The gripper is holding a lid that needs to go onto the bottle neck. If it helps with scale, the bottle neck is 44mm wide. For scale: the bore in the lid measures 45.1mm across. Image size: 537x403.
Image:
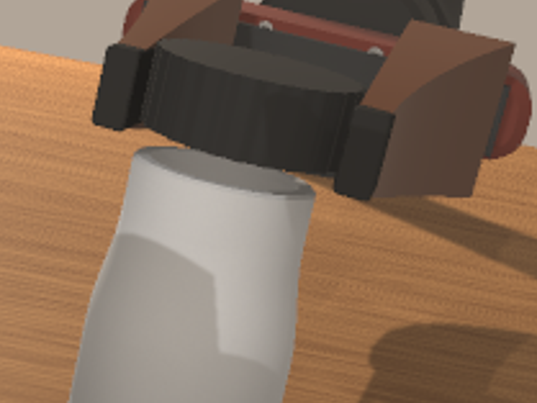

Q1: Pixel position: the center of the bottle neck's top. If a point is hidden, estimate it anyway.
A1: (224, 169)

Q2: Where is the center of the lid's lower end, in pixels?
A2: (241, 139)

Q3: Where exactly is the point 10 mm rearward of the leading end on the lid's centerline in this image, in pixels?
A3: (251, 98)

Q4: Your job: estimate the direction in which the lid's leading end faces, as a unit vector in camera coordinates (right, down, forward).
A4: [-0.19, 0.96, 0.21]

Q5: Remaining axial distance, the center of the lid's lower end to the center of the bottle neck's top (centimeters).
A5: 0.83 cm

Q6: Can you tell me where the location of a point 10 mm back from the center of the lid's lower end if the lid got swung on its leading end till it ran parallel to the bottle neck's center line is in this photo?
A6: (250, 98)

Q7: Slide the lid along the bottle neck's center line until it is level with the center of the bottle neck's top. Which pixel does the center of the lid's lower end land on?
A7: (234, 173)

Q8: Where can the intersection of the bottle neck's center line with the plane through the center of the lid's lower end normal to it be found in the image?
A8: (231, 135)

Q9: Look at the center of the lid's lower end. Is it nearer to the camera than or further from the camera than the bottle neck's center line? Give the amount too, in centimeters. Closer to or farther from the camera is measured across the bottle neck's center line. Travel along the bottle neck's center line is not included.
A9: Can't tell exactly from this view: probably between 1.00 cm nearer and 0.50 cm further. A closer look or another angle would help.

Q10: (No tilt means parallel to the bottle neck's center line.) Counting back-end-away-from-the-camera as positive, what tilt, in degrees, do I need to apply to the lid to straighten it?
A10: 3 degrees

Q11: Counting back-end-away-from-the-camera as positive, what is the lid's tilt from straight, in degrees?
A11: -3 degrees

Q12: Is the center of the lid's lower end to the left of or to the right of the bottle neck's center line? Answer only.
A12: Right

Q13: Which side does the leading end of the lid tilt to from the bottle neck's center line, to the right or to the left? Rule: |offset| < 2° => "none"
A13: none
